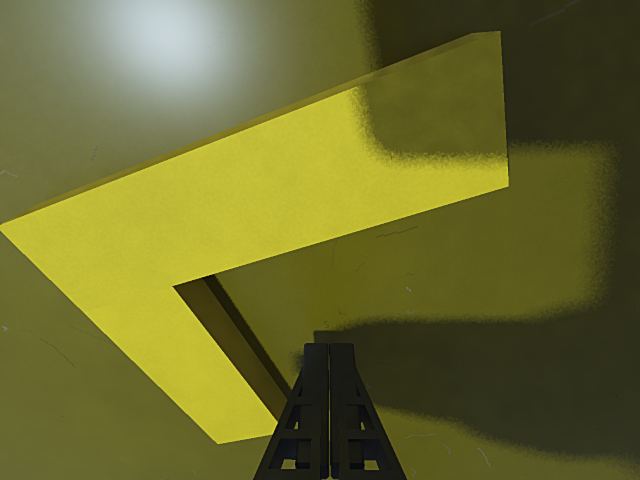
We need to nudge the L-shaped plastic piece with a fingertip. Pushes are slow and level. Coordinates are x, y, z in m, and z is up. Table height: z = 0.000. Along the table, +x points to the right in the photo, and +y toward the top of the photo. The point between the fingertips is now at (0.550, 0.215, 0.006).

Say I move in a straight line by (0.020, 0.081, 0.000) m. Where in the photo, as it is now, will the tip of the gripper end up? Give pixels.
(438, 66)

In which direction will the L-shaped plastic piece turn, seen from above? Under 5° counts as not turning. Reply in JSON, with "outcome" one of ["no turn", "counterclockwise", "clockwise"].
{"outcome": "counterclockwise"}
